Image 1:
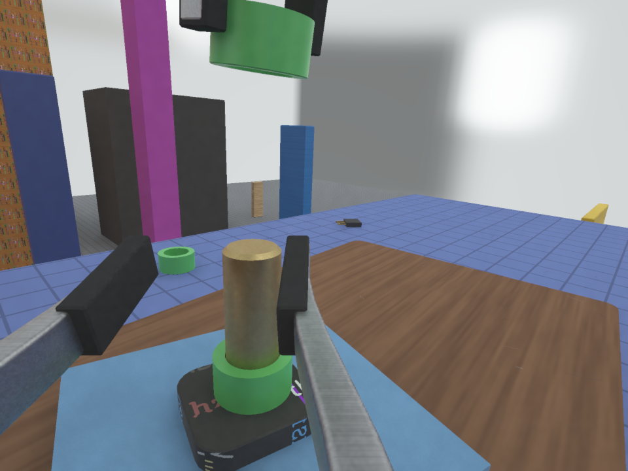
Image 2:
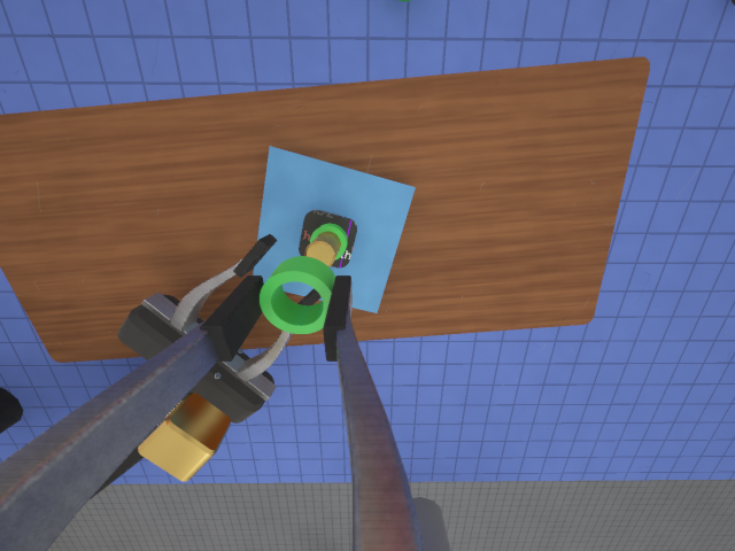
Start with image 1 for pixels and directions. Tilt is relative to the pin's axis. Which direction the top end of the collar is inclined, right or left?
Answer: It is inclined to the right.
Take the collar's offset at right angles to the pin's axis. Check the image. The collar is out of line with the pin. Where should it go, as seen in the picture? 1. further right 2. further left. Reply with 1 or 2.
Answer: 2
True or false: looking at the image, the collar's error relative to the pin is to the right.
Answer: True
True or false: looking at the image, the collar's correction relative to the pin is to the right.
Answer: False
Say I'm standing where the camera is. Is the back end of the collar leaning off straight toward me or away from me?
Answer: Toward
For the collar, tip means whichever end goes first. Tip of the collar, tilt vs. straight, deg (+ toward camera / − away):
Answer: -6°
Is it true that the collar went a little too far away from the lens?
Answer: Yes
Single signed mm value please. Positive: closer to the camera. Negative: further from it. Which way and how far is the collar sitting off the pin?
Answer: -1.9
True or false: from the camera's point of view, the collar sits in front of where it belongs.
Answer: False
